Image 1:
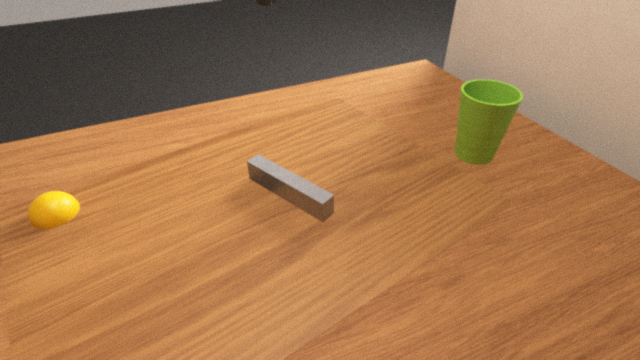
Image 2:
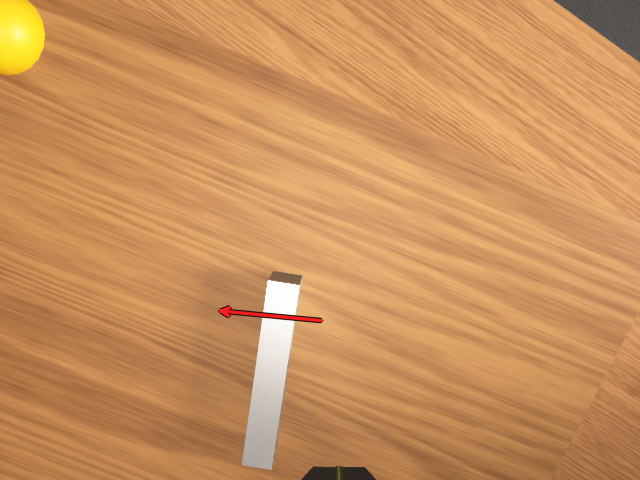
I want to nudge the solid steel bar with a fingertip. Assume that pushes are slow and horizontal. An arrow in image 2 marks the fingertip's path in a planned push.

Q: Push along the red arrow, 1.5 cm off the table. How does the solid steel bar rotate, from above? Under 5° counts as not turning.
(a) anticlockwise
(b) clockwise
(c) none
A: a

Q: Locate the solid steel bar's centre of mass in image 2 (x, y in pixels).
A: (272, 369)
